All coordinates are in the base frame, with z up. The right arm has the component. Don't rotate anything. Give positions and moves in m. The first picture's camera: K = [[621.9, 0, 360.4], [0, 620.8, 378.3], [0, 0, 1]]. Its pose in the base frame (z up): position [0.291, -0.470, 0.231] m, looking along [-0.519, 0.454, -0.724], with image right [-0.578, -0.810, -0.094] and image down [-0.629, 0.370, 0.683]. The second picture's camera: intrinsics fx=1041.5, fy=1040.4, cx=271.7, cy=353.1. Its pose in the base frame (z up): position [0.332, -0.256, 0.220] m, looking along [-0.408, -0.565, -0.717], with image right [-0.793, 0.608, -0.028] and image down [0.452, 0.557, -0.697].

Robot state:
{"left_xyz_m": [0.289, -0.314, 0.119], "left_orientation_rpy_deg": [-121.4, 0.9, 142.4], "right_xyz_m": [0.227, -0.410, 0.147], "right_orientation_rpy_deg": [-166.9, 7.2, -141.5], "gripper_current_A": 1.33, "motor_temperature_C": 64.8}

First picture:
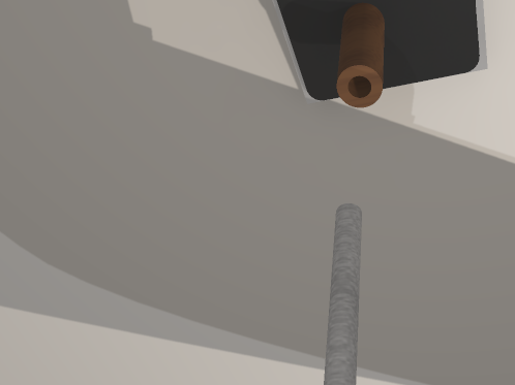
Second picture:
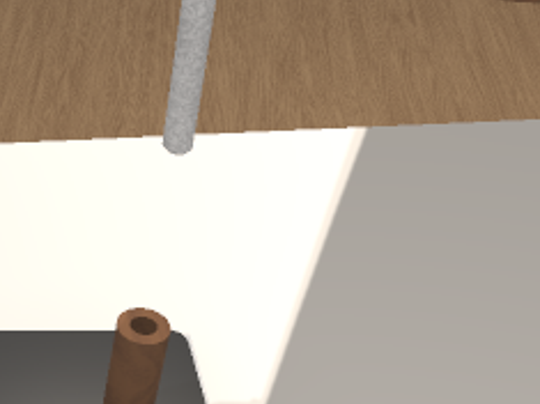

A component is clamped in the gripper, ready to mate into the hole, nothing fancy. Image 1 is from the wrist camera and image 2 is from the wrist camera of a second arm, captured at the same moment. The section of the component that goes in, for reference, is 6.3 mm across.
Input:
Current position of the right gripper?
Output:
[0.227, -0.410, 0.147]
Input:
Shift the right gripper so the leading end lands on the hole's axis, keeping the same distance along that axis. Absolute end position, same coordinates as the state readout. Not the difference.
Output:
[0.226, -0.410, 0.147]
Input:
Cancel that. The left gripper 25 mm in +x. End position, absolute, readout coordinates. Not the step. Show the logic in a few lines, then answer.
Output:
Now at [0.289, -0.314, 0.119]
Move by [0.025, 0.000, 0.000]
x: 0.289 + 0.025 = 0.314
y: -0.314 + 0.000 = -0.314
z: 0.119 + 0.000 = 0.119
Answer: [0.314, -0.314, 0.119]
